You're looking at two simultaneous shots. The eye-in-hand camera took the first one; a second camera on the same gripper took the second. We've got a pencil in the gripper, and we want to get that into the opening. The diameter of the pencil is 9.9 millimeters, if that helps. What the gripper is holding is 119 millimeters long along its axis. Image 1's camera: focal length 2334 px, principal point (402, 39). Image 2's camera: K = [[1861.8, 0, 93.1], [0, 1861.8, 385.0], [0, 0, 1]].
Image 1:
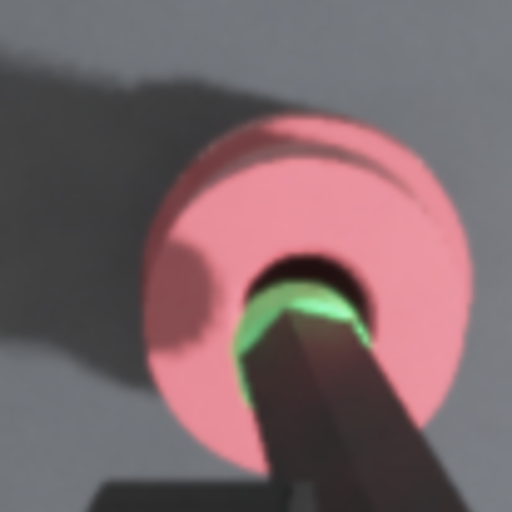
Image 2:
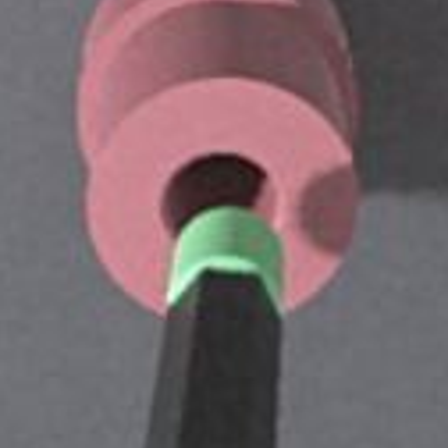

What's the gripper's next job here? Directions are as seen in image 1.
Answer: Tilt the pencil's tail end 4° left, pivoting on its leading end. Shift the pencil 1 mm right. Then push it straight in.
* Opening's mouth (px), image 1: (304, 318)
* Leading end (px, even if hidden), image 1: (295, 345)
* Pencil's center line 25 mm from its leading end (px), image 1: (320, 403)
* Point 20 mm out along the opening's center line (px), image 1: (302, 356)
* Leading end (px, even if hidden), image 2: (231, 253)
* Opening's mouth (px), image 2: (222, 206)
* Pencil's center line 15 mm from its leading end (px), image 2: (223, 331)
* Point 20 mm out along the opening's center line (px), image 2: (227, 302)
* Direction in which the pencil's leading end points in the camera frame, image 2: [0.11, -0.50, 0.86]
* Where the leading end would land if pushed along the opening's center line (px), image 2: (228, 201)
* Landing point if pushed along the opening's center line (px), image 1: (297, 324)
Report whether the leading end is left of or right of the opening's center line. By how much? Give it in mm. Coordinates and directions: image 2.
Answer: 1 mm right
